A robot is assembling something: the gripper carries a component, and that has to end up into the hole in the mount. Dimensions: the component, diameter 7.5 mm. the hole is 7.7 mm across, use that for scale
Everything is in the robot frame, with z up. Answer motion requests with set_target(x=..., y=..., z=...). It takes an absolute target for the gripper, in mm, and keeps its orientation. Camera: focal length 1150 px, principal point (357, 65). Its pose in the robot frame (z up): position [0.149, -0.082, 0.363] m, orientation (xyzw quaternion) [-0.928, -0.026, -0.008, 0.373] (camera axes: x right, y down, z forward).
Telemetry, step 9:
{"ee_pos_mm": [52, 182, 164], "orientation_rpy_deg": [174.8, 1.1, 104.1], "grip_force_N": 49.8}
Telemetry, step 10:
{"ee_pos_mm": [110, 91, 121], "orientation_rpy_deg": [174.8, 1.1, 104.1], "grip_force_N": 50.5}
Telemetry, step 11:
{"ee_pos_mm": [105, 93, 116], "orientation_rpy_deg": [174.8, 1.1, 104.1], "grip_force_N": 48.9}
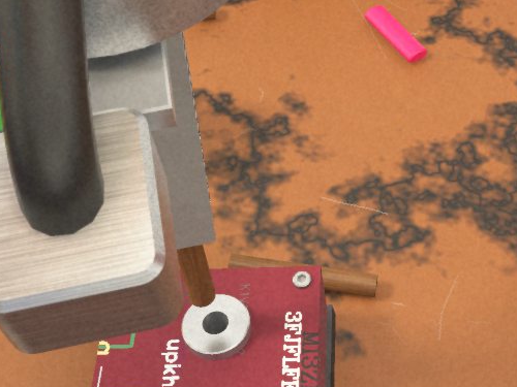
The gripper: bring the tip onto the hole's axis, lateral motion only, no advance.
set_target(x=106, y=93, z=116)
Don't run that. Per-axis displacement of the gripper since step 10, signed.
[-5, 2, -5]
